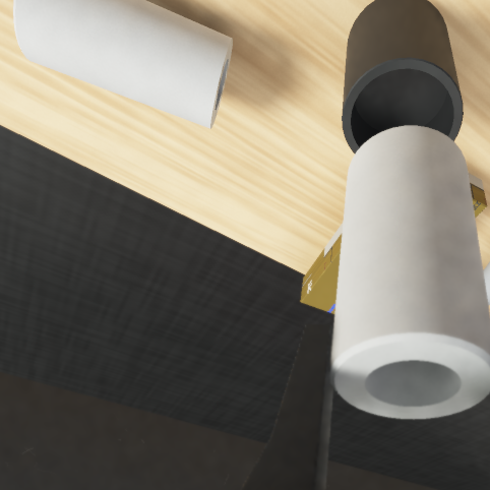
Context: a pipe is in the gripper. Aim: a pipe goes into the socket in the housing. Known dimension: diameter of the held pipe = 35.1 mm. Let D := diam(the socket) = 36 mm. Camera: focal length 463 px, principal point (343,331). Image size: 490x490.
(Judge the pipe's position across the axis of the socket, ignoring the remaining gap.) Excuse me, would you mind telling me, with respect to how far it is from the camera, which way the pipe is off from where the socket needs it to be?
Too near the camera
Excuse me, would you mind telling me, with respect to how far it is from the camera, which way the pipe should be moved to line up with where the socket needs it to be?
Farther from the camera
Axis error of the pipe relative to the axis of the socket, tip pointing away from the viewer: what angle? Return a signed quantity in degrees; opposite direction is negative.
0
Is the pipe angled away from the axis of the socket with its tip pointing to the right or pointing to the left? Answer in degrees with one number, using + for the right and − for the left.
+1
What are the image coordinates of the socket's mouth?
(401,121)
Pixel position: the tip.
(406,181)
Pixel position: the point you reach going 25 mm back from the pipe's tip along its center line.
(408,240)
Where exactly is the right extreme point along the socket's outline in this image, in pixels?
(453,114)
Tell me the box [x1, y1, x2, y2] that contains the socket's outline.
[350, 68, 453, 166]
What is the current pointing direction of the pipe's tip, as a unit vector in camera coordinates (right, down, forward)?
[0.06, -0.81, 0.58]
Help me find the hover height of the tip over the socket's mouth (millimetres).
39.1
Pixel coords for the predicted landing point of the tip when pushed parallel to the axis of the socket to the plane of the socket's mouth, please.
(401,109)
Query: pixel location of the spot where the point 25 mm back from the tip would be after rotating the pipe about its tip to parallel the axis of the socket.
(410,240)
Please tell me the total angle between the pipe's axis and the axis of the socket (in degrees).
1
